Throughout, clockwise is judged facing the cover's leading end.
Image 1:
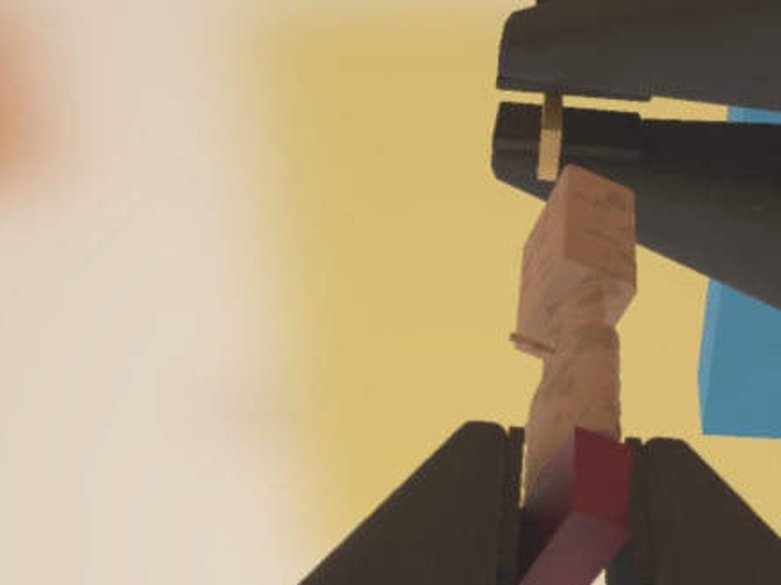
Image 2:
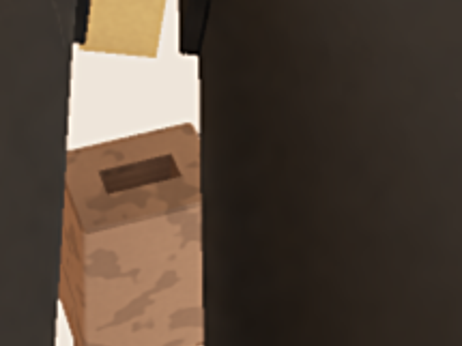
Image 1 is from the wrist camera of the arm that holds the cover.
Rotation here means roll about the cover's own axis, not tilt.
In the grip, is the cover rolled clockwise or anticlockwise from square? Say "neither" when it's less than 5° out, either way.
anticlockwise
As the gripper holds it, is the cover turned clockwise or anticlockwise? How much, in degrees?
anticlockwise, 19°
